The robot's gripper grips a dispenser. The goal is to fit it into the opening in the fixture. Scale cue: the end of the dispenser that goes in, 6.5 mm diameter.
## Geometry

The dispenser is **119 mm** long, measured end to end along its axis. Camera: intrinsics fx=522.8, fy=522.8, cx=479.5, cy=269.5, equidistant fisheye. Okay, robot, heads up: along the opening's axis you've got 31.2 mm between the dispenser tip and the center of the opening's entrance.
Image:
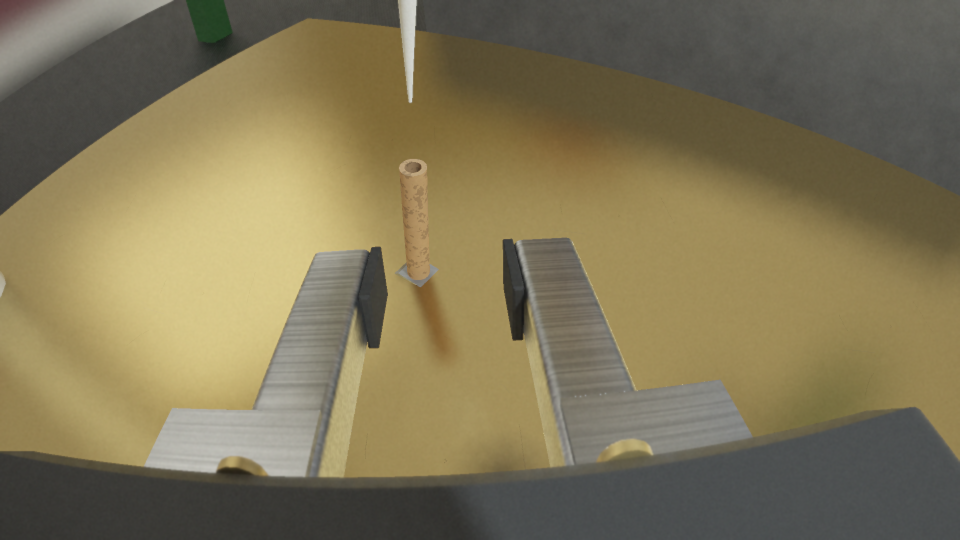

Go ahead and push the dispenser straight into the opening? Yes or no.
Yes. It's lined up and straight, so push it straight in.

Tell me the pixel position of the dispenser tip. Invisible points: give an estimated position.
(410, 101)

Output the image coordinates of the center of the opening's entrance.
(413, 167)

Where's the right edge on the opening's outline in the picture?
(421, 166)

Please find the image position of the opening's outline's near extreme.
(413, 172)

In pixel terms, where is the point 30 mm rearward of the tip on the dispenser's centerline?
(407, 26)

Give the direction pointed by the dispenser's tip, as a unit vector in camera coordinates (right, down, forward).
[-0.05, 0.64, 0.77]

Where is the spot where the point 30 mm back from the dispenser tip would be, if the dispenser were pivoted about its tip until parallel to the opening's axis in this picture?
(408, 26)

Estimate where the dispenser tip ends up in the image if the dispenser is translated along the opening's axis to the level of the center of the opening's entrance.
(412, 167)
